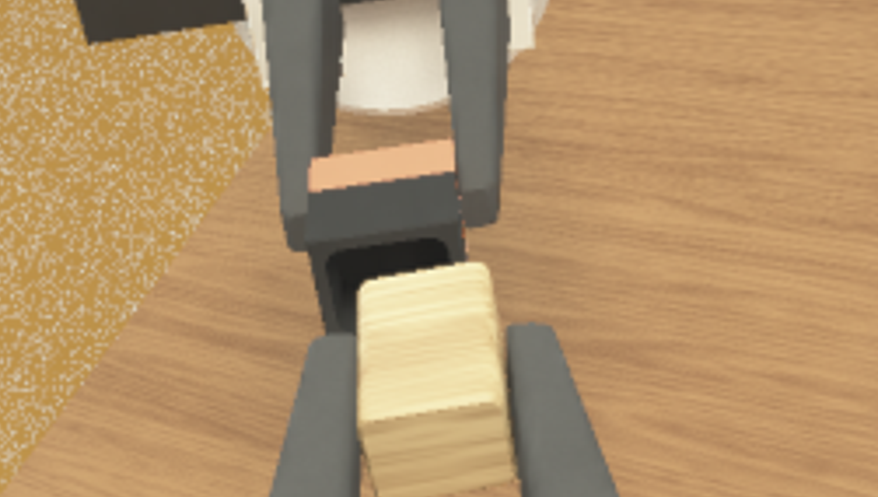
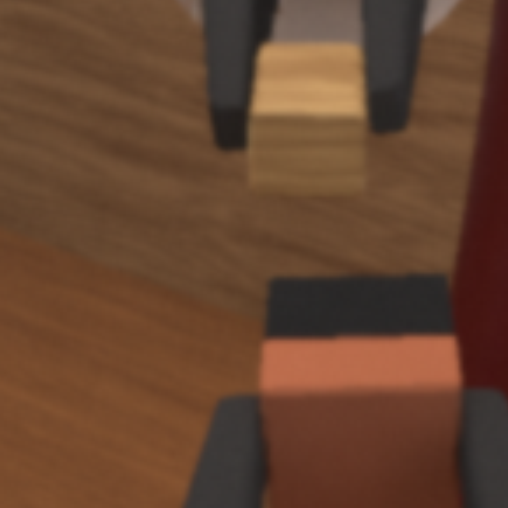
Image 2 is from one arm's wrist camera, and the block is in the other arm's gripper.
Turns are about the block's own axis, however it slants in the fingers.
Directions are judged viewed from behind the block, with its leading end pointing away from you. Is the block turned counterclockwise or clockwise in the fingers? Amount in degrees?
8° counterclockwise
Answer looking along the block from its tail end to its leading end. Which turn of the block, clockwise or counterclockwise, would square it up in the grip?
Clockwise
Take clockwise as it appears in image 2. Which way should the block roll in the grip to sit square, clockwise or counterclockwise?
Counterclockwise
